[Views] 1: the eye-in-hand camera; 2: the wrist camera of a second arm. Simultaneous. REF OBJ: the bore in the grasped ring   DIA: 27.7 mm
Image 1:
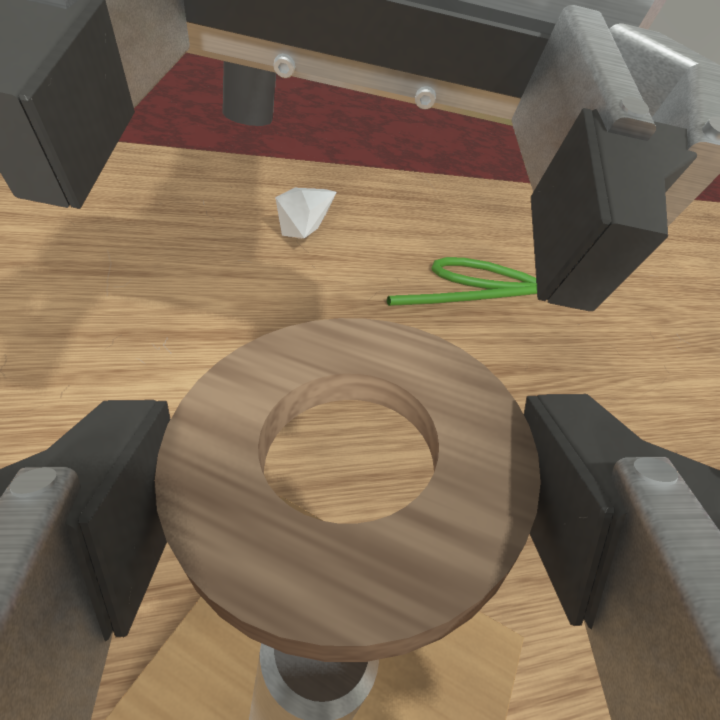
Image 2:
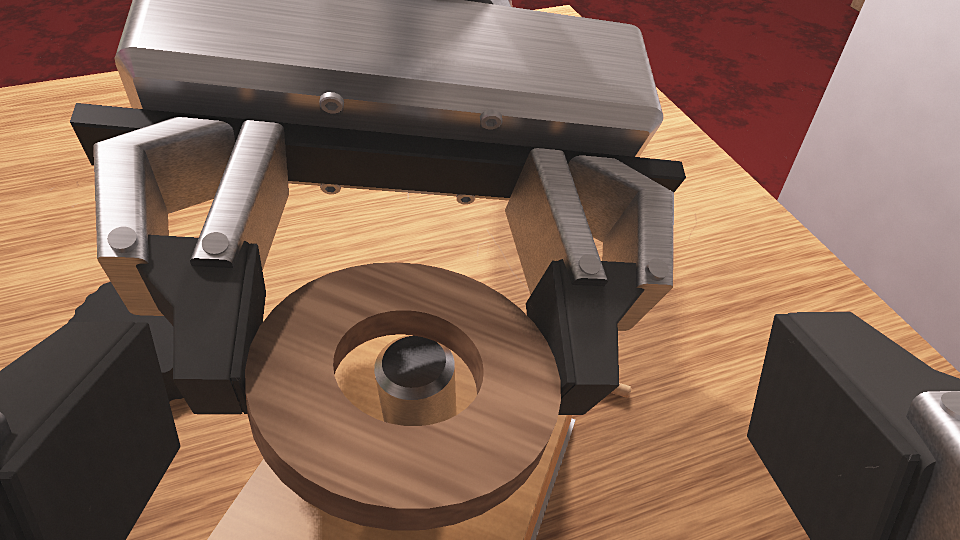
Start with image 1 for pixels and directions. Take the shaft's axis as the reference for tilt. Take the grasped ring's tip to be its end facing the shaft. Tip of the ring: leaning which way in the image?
Right
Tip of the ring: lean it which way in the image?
Left
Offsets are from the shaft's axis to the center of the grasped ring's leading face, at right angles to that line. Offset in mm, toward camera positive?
-20 mm
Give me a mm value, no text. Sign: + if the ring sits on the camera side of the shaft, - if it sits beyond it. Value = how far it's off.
-20
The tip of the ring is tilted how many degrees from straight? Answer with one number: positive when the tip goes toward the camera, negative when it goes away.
-7°
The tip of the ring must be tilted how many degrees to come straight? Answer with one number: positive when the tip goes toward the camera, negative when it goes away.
+7°
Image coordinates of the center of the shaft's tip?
(322, 645)
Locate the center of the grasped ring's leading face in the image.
(349, 464)
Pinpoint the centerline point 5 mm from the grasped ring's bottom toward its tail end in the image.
(348, 446)
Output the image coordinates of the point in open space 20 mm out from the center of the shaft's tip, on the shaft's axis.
(343, 589)
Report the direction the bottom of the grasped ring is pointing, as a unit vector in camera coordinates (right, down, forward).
[-0.01, 0.70, 0.71]
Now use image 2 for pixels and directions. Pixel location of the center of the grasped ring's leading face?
(406, 387)
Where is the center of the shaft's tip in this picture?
(414, 360)
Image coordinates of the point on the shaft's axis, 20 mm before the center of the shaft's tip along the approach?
(407, 305)
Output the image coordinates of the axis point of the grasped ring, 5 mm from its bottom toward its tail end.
(408, 370)
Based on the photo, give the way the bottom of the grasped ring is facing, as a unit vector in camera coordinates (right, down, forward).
[-0.18, 0.75, 0.64]
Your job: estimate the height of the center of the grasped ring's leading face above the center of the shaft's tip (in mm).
20 mm
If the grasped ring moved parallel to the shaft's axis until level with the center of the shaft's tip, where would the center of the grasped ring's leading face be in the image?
(413, 439)
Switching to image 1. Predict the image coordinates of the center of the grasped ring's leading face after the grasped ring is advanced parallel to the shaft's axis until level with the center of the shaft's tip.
(331, 527)
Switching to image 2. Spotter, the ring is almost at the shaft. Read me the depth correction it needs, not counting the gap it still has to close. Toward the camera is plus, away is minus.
-21 mm
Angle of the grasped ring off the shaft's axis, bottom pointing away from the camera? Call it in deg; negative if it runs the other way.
-3
